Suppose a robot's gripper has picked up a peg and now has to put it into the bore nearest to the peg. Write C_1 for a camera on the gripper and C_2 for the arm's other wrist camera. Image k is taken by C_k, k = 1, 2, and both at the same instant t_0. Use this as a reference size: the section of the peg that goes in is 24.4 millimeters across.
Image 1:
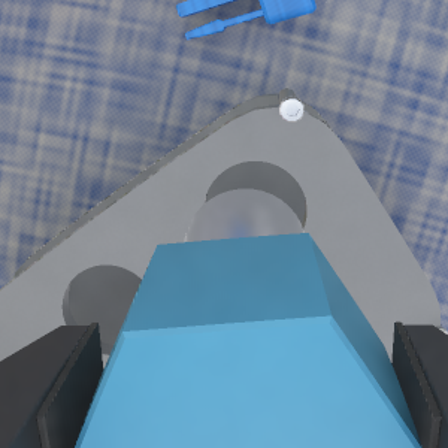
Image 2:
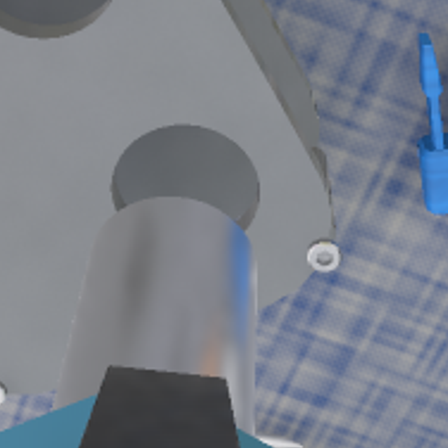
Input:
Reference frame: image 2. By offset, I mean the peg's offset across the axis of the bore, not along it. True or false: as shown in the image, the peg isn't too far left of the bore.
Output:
False

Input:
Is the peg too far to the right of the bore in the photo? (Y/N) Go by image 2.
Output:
N

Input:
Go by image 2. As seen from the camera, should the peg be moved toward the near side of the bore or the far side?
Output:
far

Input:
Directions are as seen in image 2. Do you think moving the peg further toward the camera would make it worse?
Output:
Yes
